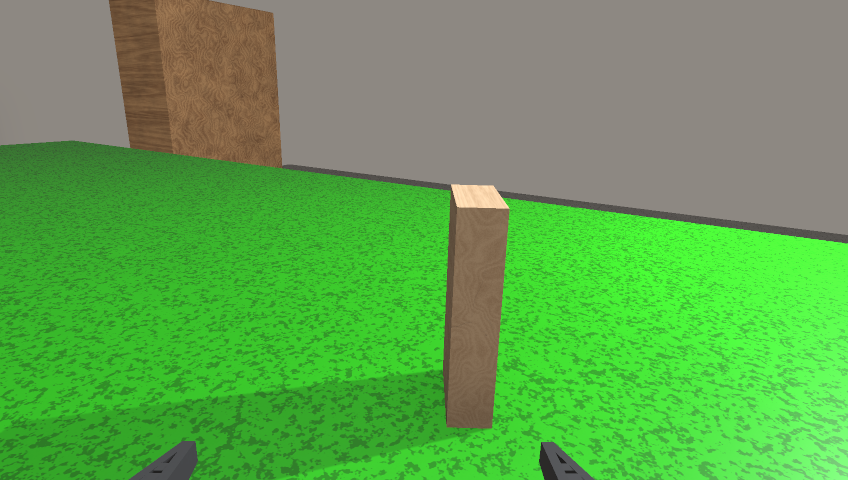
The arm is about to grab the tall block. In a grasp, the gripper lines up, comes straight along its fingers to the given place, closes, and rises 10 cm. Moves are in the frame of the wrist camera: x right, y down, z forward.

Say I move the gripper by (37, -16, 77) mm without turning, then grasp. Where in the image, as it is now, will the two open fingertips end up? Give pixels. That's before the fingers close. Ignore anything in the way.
(370, 334) and (584, 336)

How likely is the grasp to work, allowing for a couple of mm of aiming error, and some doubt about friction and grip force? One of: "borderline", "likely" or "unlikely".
likely

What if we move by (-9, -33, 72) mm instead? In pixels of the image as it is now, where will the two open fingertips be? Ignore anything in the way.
(256, 295) and (477, 298)
